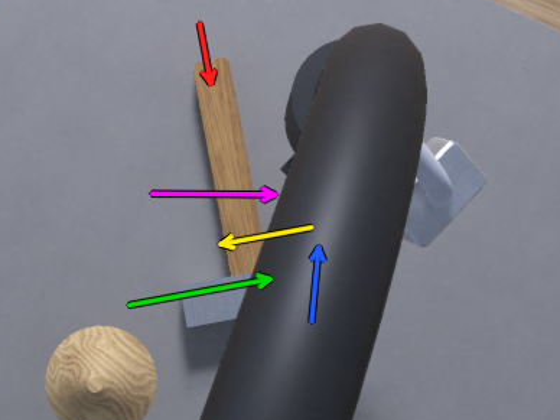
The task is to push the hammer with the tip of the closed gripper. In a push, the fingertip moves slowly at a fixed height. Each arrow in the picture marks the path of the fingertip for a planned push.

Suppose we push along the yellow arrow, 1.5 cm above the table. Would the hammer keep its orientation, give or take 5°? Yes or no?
No
